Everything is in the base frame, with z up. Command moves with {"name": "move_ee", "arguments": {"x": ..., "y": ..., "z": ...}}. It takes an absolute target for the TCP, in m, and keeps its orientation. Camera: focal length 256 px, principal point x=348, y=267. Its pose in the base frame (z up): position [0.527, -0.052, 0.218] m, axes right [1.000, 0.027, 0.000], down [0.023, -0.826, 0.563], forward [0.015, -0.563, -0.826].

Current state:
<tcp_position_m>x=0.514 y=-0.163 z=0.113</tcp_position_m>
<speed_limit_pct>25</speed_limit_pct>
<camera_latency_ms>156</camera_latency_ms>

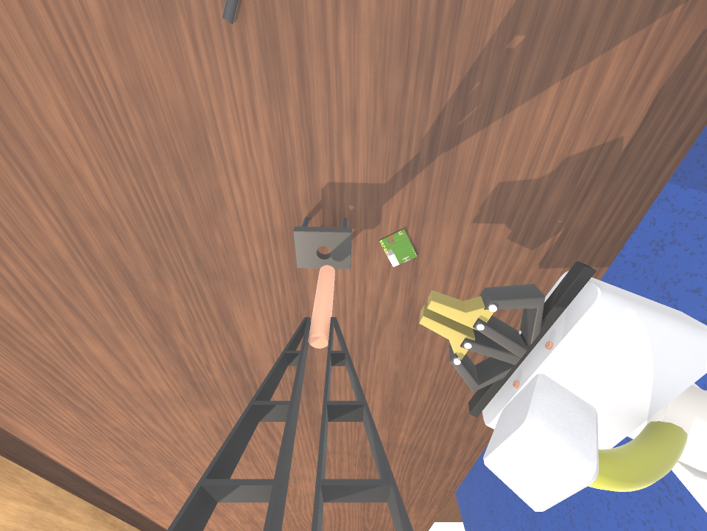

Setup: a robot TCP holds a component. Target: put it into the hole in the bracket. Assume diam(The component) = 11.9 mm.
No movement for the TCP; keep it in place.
{"name": "move_ee", "arguments": {"x": 0.514, "y": -0.163, "z": 0.113}}
